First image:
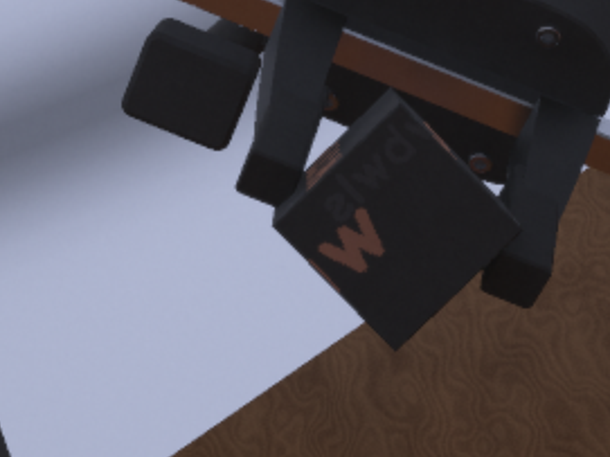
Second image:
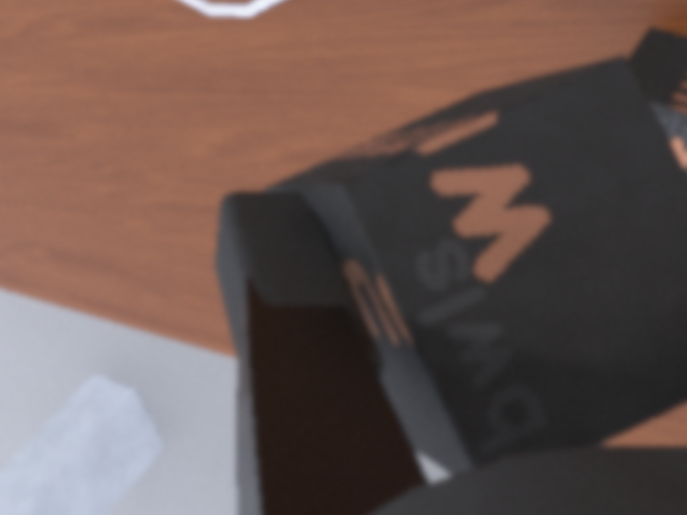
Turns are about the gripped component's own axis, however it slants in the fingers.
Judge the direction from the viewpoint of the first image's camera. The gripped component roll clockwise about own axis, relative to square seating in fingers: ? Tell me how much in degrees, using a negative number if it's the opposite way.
+24
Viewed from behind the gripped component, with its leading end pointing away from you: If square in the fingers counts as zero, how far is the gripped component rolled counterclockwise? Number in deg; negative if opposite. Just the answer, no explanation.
+24
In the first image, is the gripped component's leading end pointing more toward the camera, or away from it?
toward
